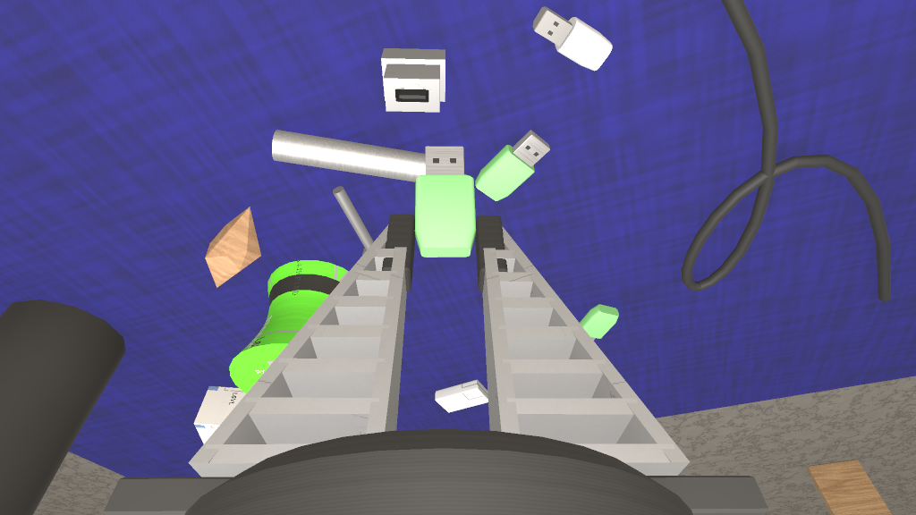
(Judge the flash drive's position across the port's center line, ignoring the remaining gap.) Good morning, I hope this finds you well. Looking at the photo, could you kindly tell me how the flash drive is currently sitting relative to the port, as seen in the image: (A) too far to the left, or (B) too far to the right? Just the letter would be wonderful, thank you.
B
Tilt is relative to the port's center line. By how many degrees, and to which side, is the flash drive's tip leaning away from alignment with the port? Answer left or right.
3 degrees, left
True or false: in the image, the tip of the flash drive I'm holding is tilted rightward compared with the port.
False
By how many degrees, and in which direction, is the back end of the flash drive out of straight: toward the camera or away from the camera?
21°, away from the camera
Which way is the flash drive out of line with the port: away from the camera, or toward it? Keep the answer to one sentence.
It is out of line away from the camera.
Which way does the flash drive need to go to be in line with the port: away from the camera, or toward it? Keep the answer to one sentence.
It needs to go toward the camera.
